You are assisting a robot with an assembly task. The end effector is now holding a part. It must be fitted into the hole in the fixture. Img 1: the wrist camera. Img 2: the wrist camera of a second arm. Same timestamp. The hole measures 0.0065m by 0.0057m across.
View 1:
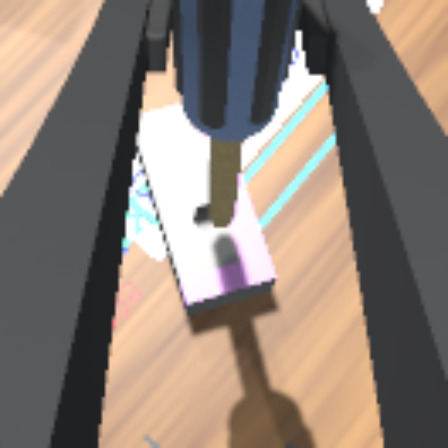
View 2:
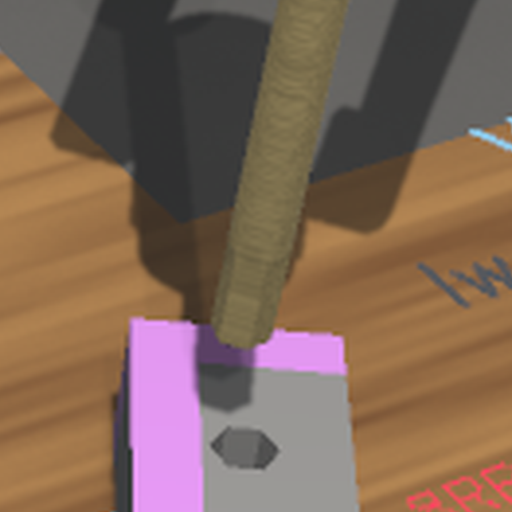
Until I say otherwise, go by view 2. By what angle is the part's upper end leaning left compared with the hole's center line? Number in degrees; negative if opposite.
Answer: -1

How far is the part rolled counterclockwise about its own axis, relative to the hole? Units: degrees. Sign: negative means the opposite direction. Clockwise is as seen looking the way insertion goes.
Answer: -18

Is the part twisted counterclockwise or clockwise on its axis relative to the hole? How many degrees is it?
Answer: 18° clockwise

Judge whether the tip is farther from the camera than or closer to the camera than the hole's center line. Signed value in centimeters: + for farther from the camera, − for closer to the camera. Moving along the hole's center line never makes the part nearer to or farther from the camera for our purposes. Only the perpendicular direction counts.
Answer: 0.33

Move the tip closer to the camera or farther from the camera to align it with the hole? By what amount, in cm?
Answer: 0.33 cm closer

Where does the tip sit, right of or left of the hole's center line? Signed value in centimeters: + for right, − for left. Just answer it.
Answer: -0.24

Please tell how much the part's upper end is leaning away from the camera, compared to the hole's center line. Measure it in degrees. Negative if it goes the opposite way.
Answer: 3

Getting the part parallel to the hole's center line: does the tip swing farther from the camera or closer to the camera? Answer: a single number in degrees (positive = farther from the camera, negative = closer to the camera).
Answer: 3

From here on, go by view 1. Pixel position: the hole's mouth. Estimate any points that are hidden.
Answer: (207, 216)

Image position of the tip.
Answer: (221, 216)

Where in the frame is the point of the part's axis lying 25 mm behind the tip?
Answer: (223, 185)

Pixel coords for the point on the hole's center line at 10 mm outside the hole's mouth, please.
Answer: (208, 203)

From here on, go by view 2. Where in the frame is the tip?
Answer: (240, 334)

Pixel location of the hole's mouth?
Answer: (244, 448)

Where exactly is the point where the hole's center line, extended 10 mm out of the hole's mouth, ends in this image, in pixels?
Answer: (261, 363)

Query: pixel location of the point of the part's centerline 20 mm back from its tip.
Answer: (281, 145)

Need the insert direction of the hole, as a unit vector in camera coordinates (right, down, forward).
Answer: [-0.05, 0.73, 0.68]

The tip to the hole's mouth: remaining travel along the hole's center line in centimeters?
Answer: 1.02 cm

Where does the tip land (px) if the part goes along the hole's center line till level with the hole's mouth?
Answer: (223, 420)

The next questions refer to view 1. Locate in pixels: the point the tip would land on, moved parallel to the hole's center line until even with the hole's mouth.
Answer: (219, 229)

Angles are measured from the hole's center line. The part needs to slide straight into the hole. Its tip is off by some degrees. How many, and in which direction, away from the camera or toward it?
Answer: 3 degrees, away from the camera.

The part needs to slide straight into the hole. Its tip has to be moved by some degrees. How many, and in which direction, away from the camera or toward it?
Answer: 3 degrees, toward the camera.
